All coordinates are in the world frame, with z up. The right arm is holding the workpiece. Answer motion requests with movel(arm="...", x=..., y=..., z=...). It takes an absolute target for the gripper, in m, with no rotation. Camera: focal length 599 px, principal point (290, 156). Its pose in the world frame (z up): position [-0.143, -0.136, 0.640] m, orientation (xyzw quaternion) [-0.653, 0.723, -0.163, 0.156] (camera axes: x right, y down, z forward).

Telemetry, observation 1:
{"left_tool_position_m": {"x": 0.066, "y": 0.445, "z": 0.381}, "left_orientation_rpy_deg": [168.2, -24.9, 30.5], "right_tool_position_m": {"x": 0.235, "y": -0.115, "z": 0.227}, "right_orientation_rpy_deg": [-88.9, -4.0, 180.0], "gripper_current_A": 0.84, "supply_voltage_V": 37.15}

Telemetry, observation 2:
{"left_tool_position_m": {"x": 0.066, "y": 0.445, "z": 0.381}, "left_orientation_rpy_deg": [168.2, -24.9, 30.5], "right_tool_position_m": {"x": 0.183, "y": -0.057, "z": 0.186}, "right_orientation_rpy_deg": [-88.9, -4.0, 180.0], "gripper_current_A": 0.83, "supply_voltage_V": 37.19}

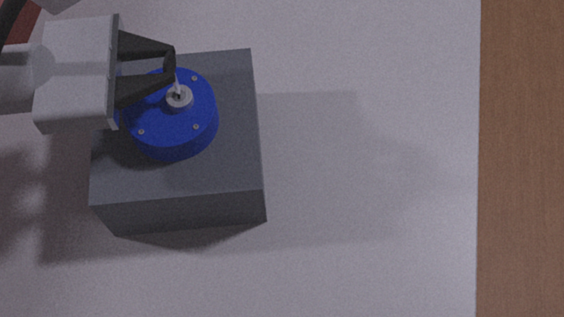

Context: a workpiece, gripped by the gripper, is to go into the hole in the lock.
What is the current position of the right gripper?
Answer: {"x": 0.183, "y": -0.057, "z": 0.186}
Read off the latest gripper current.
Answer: 0.83 A
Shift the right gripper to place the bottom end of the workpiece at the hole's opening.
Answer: movel(arm="right", x=0.181, y=-0.057, z=0.186)
